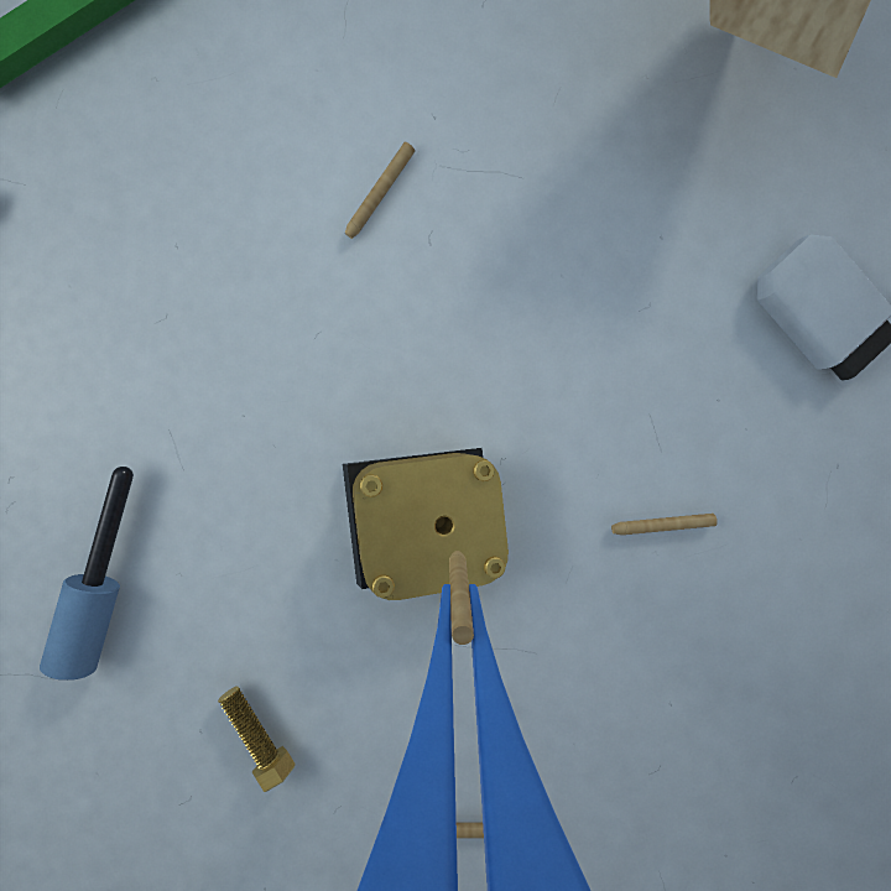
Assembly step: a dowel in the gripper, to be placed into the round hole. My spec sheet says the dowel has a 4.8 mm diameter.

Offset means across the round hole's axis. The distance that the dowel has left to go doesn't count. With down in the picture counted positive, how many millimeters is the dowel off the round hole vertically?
5.7 mm
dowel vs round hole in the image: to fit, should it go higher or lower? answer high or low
high
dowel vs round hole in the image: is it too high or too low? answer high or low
low
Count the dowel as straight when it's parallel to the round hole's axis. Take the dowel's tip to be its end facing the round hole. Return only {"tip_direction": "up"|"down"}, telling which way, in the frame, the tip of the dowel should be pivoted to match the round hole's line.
{"tip_direction": "down"}
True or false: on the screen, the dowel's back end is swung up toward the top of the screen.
False
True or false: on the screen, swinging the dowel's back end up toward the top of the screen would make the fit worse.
False
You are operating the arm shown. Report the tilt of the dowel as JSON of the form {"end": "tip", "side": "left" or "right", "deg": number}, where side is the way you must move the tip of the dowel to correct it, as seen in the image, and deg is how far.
{"end": "tip", "side": "left", "deg": 11}
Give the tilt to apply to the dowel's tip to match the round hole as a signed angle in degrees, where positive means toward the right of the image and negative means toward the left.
-11°
